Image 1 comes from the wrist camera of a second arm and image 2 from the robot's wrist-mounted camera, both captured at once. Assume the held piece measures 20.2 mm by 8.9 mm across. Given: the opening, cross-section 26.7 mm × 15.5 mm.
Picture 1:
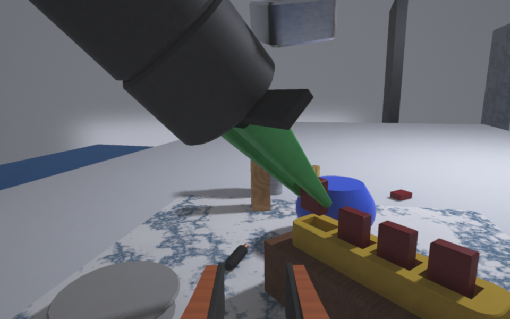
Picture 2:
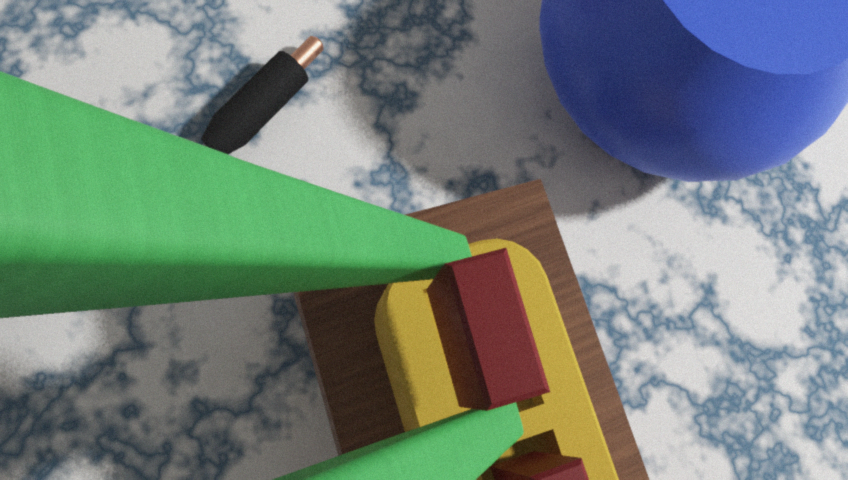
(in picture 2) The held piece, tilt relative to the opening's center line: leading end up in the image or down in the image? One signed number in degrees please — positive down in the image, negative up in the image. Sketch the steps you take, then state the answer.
Leading end at [466, 340]
20 mm back along its center line: [488, 330]
If it were straight, that would be at [496, 325]
The difference has a component of 5.3 px down in the image
At about 7.05 px/mm, that's 5.3 / 7.05 = 0.8 mm
Its tail end leans asin(0.8 / 20) = 2° that way, so its leading end points up in the image
Answer: -2
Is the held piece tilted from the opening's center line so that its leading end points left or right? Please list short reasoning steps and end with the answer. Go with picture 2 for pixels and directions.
Leading end at [466, 340]
20 mm back along its center line: [488, 330]
If it were straight, that would be at [496, 325]
The difference has a component of 7.3 px left
At about 6.86 px/mm, that's 7.3 / 6.86 = 1.1 mm
Its tail end leans asin(1.1 / 20) = 3° that way, so its leading end points right
Answer: right
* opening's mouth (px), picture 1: [320, 223]
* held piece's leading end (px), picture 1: [314, 210]
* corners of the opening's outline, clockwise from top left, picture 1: [300, 220], [314, 216], [340, 227], [326, 232]
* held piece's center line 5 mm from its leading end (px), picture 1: [314, 204]
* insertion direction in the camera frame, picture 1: [0.01, 0.98, 0.21]
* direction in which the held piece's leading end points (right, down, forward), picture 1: [0.05, 0.96, 0.26]
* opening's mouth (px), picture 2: [483, 346]
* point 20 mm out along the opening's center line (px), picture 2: [512, 333]
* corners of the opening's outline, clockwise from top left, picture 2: [422, 289], [498, 267], [544, 403], [466, 430]
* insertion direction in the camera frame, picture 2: [-0.15, 0.25, 0.96]
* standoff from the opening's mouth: 11.5 mm
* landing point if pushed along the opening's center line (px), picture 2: [453, 347]
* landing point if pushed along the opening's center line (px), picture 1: [313, 225]
